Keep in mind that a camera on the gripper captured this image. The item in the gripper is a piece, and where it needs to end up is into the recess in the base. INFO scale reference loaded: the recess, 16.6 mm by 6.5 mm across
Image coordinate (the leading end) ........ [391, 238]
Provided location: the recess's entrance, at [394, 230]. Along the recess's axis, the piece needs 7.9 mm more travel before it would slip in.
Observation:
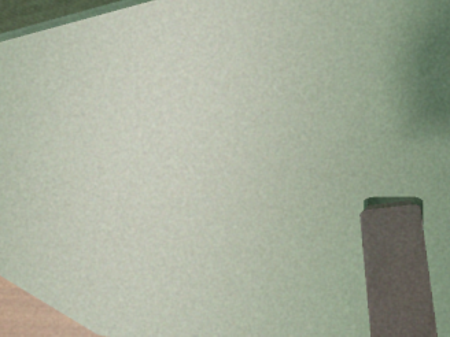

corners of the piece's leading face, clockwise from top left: [368, 204], [410, 200], [413, 269], [375, 273]
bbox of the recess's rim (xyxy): [362, 196, 423, 262]
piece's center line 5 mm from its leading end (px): [397, 289]
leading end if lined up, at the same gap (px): [394, 302]
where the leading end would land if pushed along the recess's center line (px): [392, 162]
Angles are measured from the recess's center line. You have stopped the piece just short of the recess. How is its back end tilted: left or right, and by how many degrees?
Right, 6°
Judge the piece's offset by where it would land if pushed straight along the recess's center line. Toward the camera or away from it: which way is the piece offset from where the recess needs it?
Toward
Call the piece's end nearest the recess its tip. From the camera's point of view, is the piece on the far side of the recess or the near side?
The near side
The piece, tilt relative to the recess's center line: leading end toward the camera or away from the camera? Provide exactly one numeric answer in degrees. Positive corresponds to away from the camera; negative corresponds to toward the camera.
3
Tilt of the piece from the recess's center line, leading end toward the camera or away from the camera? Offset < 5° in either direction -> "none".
none
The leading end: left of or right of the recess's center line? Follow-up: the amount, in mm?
0 mm
